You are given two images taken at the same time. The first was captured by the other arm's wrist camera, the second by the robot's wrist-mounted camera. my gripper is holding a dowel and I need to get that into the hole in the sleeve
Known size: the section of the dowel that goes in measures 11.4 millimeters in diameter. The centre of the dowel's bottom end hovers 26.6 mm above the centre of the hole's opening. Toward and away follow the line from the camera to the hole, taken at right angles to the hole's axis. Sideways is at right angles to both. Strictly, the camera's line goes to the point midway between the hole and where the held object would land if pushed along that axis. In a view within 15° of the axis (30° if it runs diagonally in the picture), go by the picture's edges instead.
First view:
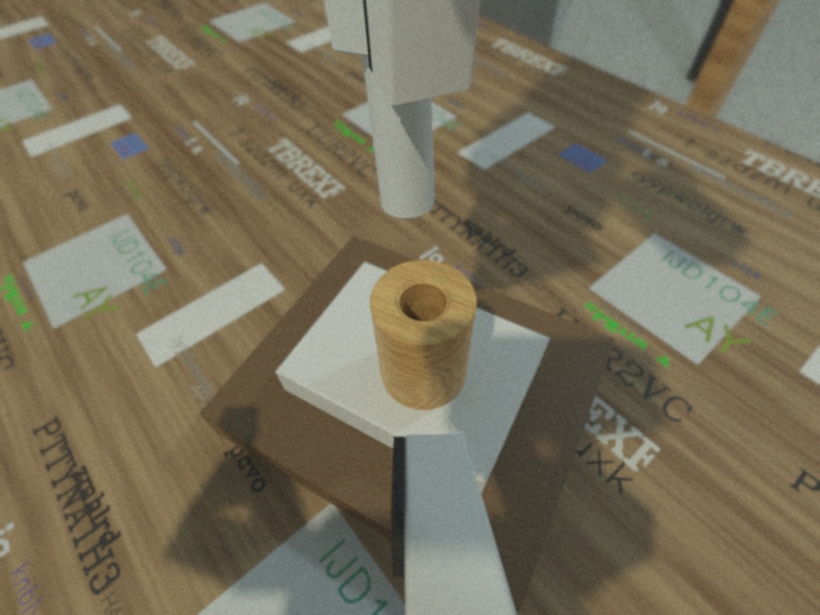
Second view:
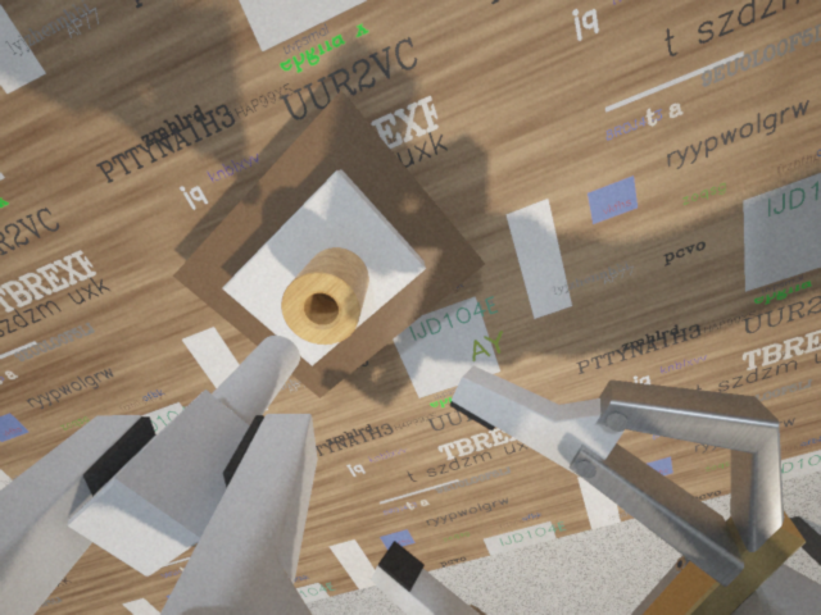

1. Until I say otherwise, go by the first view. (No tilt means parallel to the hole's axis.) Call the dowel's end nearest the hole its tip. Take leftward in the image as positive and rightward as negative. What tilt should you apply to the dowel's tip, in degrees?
2°

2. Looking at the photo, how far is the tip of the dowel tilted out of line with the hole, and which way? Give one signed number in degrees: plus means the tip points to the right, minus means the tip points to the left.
2°

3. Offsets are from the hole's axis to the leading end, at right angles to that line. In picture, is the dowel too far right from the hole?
No

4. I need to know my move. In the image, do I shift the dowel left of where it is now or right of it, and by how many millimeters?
Right of it, 3 mm

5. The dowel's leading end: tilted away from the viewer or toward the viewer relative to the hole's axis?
Toward

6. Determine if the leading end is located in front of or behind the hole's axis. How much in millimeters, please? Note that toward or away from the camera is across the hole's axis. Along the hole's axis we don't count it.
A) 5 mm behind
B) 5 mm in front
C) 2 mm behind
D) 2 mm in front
A

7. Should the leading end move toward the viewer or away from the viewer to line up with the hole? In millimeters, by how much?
Toward, 5 mm
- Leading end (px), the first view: (408, 206)
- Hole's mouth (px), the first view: (422, 298)
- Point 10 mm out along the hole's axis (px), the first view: (422, 273)
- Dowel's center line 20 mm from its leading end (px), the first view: (401, 115)
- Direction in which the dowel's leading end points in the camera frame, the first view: [0.06, 0.67, 0.74]
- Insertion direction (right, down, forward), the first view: [0.03, 0.60, 0.80]
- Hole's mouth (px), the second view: (320, 310)
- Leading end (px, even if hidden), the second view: (281, 351)
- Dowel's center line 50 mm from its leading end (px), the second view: (150, 510)
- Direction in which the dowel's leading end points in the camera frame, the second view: [0.09, -0.39, 0.92]
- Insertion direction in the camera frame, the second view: [-0.01, -0.39, 0.92]
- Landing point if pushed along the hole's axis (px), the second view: (305, 314)
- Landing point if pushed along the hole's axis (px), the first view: (411, 284)

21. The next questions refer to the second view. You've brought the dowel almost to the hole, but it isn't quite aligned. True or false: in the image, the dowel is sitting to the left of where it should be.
True
